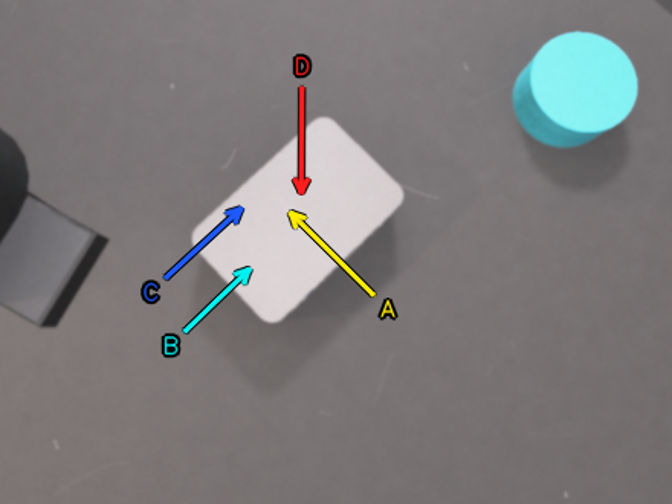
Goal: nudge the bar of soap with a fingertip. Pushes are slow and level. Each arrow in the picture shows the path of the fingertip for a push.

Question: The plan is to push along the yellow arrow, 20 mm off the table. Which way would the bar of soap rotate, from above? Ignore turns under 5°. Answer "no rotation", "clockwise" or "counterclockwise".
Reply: no rotation
